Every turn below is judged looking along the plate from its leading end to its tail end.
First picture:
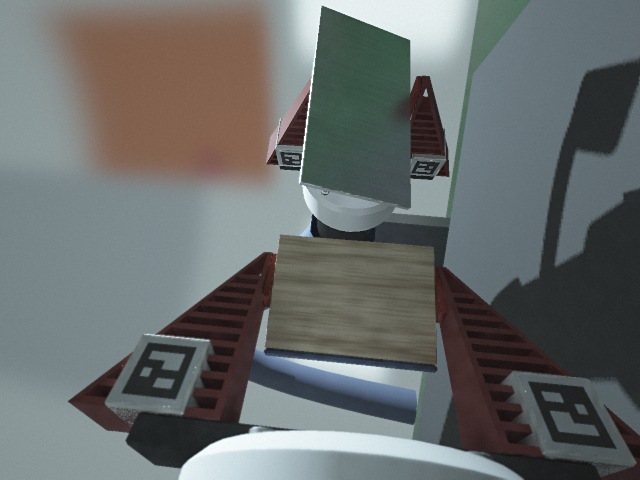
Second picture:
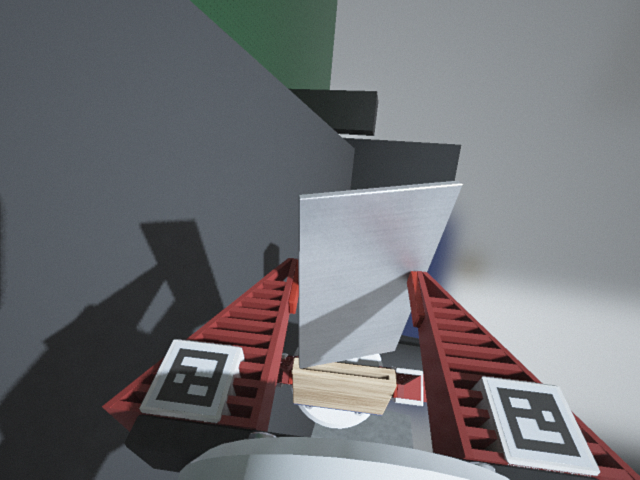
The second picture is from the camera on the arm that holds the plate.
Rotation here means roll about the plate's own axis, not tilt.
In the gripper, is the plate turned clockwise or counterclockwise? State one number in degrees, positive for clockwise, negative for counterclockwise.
18
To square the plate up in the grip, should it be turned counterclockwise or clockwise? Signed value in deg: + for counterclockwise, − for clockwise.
18
